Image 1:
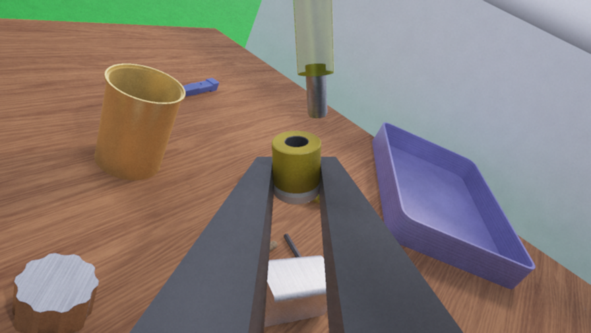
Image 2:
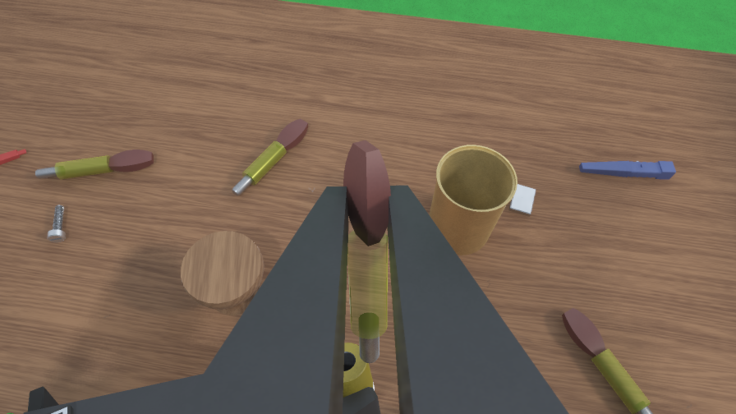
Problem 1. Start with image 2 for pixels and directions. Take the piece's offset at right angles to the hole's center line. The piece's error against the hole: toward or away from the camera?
Toward

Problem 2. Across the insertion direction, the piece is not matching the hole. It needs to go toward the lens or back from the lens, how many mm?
Back from the lens, 6 mm.

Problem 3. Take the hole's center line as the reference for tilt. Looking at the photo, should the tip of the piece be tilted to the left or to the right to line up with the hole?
To the right.

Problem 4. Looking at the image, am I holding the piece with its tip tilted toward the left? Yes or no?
Yes

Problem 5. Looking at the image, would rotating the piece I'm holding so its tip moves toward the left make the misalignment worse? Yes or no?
Yes

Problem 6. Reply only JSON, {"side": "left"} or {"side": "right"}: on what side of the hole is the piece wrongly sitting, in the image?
{"side": "right"}

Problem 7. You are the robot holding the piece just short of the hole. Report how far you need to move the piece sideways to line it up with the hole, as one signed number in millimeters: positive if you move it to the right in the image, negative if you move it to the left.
-10 mm

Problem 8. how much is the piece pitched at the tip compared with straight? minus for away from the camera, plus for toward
+5.7°
